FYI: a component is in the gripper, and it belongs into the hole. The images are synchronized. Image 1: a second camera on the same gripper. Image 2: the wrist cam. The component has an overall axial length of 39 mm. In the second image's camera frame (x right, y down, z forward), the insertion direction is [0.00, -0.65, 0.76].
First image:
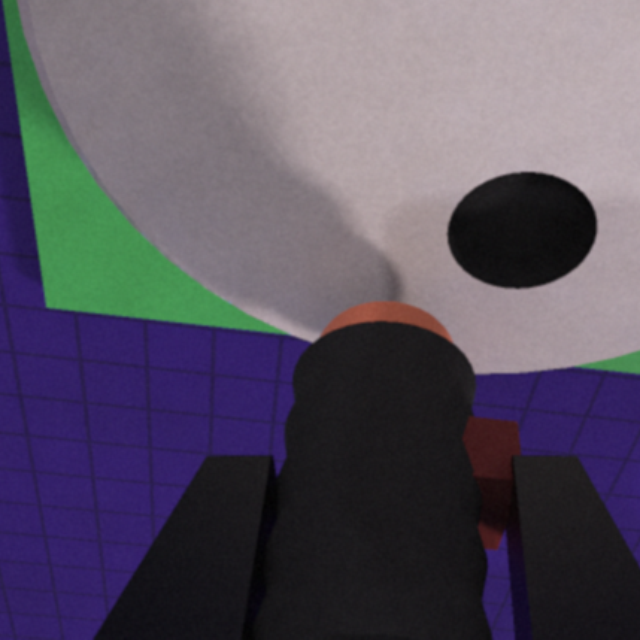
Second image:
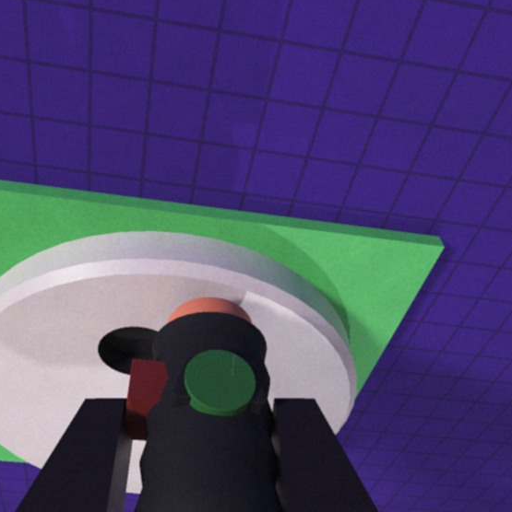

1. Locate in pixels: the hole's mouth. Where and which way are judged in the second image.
(137, 352)

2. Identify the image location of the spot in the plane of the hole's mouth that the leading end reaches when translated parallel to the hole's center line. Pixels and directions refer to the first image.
(387, 322)

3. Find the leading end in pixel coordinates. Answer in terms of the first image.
(386, 348)

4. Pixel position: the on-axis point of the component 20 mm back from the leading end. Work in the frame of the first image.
(379, 493)

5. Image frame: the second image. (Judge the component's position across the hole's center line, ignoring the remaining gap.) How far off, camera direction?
15.7 mm too close to the camera.

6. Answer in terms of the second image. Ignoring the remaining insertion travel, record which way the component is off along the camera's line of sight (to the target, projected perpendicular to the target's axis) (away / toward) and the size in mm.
Toward, 15.7 mm

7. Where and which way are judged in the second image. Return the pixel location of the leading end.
(209, 325)

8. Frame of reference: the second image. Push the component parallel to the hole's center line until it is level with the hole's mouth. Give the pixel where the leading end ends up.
(209, 308)

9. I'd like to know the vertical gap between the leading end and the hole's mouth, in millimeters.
4.5

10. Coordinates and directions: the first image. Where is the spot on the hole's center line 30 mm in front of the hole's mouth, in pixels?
(556, 451)

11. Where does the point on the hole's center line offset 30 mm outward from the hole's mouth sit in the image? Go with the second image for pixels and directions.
(117, 492)

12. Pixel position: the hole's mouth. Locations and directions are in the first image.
(522, 233)

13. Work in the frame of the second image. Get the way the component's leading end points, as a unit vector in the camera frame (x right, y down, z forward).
[-0.01, -0.65, 0.76]

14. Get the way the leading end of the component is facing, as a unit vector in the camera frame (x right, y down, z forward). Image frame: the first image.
[0.01, -0.60, 0.80]

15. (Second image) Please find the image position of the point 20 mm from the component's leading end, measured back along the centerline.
(209, 419)

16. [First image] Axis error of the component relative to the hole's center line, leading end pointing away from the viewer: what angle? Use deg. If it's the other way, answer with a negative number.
0
